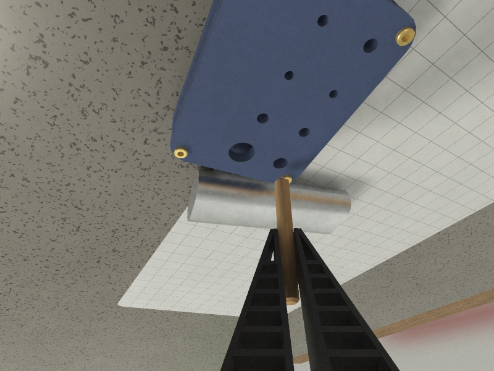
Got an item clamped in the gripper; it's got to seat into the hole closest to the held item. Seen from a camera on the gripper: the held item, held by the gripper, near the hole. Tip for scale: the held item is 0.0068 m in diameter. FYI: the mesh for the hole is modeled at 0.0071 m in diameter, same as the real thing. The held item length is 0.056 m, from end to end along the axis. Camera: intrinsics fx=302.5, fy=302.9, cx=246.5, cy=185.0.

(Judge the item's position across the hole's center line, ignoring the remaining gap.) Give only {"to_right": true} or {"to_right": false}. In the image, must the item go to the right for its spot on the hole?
{"to_right": true}

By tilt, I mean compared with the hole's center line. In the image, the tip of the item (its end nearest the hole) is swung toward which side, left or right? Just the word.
right

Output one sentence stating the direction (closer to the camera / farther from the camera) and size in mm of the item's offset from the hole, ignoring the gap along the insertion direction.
The item is 4.9 mm farther from the camera.

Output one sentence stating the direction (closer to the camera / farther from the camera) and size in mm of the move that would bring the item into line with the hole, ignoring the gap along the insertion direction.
Move it 4.9 mm closer to the camera.

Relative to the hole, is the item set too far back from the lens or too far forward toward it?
Too far back from the lens, 4.9 mm.

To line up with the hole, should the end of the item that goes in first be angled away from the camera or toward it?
away

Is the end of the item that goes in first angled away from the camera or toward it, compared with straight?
toward
